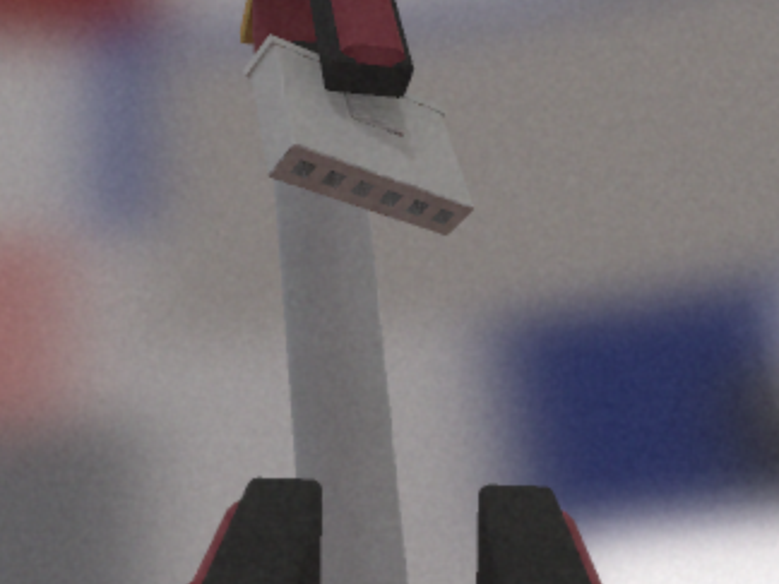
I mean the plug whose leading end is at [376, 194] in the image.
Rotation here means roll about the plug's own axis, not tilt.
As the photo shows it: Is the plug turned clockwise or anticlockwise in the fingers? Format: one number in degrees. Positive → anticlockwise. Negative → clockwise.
-21
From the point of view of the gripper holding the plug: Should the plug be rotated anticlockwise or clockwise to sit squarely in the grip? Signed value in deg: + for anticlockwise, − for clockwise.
-21
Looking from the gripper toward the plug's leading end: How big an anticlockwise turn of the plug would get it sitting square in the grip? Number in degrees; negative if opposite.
-21
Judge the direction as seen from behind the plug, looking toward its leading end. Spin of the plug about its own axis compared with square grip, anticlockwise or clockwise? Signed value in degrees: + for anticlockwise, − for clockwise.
21
